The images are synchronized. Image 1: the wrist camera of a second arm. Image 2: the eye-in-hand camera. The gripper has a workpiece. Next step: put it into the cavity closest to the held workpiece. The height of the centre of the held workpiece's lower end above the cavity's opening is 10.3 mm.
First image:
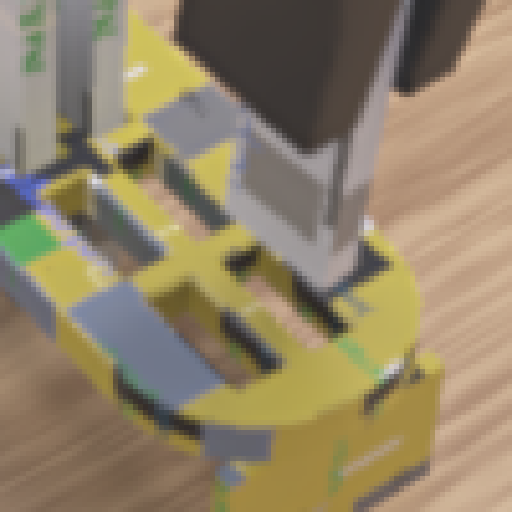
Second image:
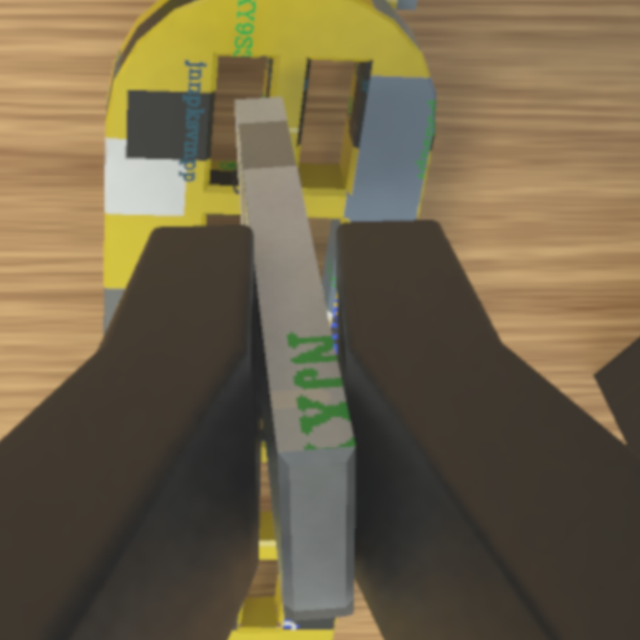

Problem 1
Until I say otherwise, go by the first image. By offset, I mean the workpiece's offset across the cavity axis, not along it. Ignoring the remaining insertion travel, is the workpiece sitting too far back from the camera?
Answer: No.

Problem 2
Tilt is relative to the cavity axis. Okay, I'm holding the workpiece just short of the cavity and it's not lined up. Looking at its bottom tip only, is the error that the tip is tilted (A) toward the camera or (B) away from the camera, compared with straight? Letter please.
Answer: B

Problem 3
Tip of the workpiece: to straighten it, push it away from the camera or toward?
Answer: Toward

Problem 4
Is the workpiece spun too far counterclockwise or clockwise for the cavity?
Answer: Counterclockwise

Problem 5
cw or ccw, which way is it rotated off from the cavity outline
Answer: ccw
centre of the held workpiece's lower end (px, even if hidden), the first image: x=287, y=244
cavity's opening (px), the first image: x=285, y=292
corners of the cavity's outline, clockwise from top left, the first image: x=219, y=260, x=260, y=238, x=353, y=324, x=311, y=347
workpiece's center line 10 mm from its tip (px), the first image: x=297, y=186
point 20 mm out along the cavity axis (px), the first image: x=296, y=174
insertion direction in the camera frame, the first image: [0.04, 0.68, 0.73]
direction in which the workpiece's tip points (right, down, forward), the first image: [-0.01, 0.65, 0.76]
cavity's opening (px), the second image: x=240, y=126
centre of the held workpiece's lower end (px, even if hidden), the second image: x=260, y=163
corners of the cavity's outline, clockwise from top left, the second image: x=218, y=58, x=274, y=60, x=260, y=189, x=208, y=188
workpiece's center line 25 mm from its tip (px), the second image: x=279, y=287
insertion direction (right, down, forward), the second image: [-0.07, -0.57, 0.82]
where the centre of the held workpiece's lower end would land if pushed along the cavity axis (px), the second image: x=253, y=118
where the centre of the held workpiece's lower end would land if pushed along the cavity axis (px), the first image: x=282, y=302

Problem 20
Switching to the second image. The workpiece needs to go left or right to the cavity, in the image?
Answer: Left

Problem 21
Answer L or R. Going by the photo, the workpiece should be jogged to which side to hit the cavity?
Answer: L
